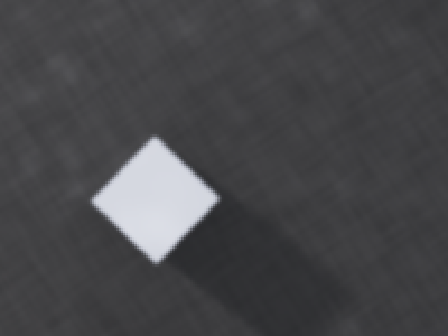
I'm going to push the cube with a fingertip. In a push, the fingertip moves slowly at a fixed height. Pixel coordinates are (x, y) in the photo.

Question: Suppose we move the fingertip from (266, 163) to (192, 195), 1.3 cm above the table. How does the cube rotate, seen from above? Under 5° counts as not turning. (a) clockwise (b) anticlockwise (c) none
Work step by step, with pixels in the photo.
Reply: In the photo, it goes mostly left.
The center of mass is at (156, 198).
The push's line passes below the center of mass.
Pushing left, below the center of mass, turns it clockwise.
Answer: a
